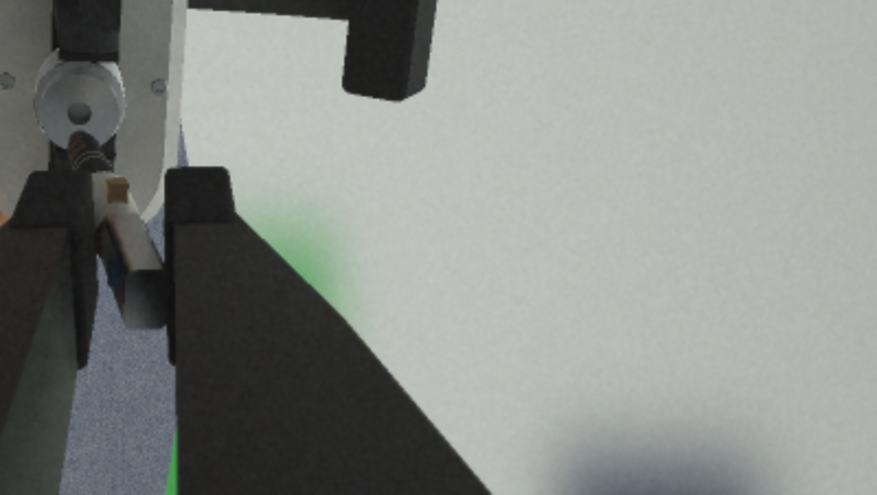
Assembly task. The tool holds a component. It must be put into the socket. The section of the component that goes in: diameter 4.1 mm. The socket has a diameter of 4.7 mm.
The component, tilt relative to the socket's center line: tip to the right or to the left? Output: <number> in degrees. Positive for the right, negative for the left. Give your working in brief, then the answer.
Tip at (79,140)
50 mm back along its center line: (119,235)
If it were straight, that would be at (80,239)
The difference has a component of 40.0 px to the right
At about 7.28 px/mm, that's 40.0 / 7.28 = 5.5 mm
Its tail end leans asin(5.5 / 50) = 6° that way, so its tip points to the left
Answer: -6

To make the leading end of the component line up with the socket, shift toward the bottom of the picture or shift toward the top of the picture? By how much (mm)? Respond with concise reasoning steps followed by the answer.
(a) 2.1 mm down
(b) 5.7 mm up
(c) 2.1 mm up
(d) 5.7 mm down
Tip at (79,140), socket at (79,113)
Gap along the axis ≈ 11.9 mm
Pushed straight in, it lands at (79,123)
Its miss has a component of 10.5 px toward the bottom of the picture
Scale that way ≈ 5.02 px/mm
Offset = 10.5 / 5.02 = 2.1 mm
Answer: c
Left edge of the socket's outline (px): (67,113)
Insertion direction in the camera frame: [-0.09, -0.31, 0.94]
